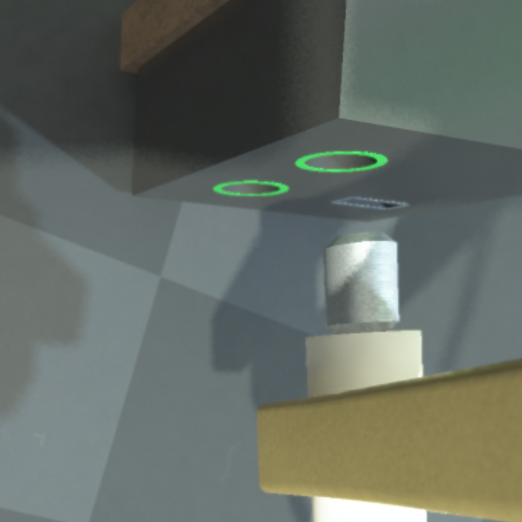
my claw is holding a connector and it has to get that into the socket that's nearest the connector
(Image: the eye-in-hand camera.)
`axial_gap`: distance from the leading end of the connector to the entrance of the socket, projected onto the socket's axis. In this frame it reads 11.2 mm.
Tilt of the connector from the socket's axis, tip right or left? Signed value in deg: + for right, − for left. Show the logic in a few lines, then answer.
Tip at (359, 236)
30 mm back along its center line: (365, 444)
If it were straight, that would be at (344, 443)
The difference has a component of 20.3 px right
At about 7.14 px/mm, that's 20.3 / 7.14 = 2.8 mm
Its rear end leans asin(2.8 / 30) = 5° that way, so its tip points left
Answer: -5
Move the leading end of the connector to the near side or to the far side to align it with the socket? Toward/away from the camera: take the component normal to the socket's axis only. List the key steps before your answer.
Tip at (359, 236), socket at (340, 162)
Gap along the axis ≈ 11.2 mm
Pushed straight in, it lands at (364, 156)
Its miss has a component of 5.1 px to the near side
Scale that way ≈ 1.58 px/mm
Offset = 5.1 / 1.58 = 3.2 mm
Answer: Far side
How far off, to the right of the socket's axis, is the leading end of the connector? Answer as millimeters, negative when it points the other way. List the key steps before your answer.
Tip at (359, 236), socket at (340, 162)
Gap along the axis ≈ 11.2 mm
Pushed straight in, it lands at (364, 156)
Its miss has a component of 23.7 px right
Scale that way ≈ 7.24 px/mm
Offset = 23.7 / 7.24 = 3.3 mm
Answer: 3.3
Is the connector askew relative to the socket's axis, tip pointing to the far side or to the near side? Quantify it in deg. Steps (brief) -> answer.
If it were straight, the connector would be seen about 83° from end-on
It's seen about 82° from end-on
Its rear end leans 83 - 82 = 1° to the near side, so its tip points to the far side
Answer: Far side, 1 deg
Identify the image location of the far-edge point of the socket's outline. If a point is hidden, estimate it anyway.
(340, 169)
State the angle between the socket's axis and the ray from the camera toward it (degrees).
78 deg
